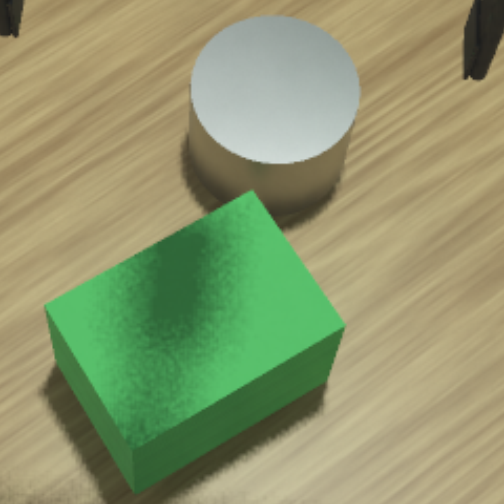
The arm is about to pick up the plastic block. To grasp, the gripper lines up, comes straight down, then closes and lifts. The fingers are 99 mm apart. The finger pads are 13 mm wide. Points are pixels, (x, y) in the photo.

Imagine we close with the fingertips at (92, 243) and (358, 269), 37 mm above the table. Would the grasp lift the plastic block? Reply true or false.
false
